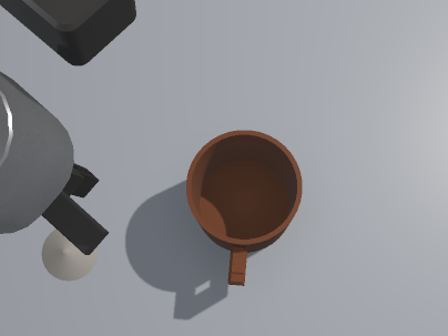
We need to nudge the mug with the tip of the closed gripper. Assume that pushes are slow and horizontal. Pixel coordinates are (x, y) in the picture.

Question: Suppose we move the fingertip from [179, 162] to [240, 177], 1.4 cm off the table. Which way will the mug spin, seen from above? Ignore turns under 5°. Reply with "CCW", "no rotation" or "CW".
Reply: CW
